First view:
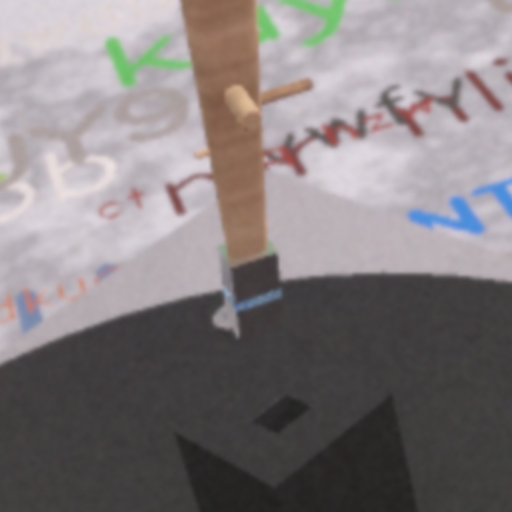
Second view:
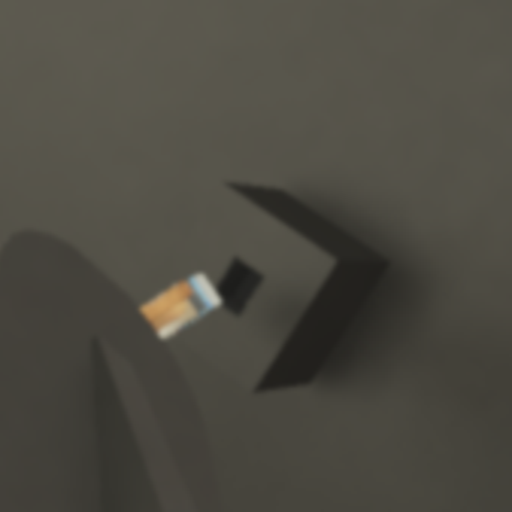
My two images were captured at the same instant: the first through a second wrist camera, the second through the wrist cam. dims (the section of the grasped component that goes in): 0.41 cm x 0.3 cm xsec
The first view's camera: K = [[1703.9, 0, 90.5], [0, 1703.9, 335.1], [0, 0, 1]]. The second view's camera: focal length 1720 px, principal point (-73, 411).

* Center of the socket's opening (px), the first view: (281, 412)
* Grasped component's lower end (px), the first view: (256, 324)
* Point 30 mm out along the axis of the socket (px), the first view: (203, 128)
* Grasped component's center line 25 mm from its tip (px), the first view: (228, 87)
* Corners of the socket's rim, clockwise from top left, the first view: (251, 419), (285, 393), (311, 405), (276, 433)
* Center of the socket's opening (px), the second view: (236, 287)
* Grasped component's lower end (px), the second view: (193, 300)
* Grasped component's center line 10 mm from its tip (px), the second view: (163, 314)
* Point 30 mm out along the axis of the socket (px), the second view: (92, 288)
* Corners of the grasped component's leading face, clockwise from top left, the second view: (165, 299), (202, 273), (222, 301), (184, 327)
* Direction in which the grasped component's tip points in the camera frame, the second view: [0.39, -0.18, 0.91]
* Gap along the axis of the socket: 11 mm
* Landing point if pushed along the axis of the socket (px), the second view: (240, 299)
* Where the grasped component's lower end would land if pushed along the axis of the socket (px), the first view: (282, 421)
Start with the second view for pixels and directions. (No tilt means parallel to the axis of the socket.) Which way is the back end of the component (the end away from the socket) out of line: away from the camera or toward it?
Toward it
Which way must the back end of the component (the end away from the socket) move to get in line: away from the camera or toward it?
Away from the camera
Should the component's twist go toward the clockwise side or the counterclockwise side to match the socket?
counterclockwise
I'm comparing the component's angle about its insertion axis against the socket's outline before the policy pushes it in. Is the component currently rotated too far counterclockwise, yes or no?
No.
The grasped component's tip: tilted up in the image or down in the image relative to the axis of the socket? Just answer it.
Up
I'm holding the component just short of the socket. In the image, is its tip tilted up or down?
Up
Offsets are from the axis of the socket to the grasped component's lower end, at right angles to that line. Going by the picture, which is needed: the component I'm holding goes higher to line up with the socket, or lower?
higher
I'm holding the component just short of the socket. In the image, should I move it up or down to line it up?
up
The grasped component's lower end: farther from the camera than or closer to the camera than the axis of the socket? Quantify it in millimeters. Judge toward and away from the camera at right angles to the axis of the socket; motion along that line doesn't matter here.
0 mm
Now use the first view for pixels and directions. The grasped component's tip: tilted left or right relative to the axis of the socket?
Left
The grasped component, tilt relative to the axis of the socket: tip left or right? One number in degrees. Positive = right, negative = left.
-6.2
